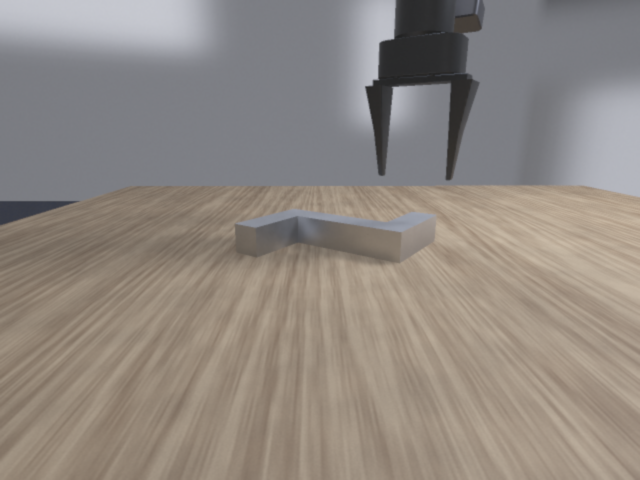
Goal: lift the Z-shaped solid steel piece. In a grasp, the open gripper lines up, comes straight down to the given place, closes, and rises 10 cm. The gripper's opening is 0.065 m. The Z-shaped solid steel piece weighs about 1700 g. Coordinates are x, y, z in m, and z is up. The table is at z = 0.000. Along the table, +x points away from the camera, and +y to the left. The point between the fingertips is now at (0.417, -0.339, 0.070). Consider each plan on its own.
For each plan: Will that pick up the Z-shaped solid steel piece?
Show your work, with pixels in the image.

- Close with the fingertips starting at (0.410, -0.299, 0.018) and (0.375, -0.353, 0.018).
Open fingertips: (373, 229) and (436, 238)
Their height above the table: 0.018 m
Way in: a finger hits the Z-shaped solid steel piece at (367, 219).
Answer: No

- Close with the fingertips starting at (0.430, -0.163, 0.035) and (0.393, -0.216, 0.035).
Open fingertips: (242, 209) and (290, 217)
Their height above the table: 0.035 m
Way in: clear.
Between the pads: nothing. They close 0.006 m short of it.
Answer: No
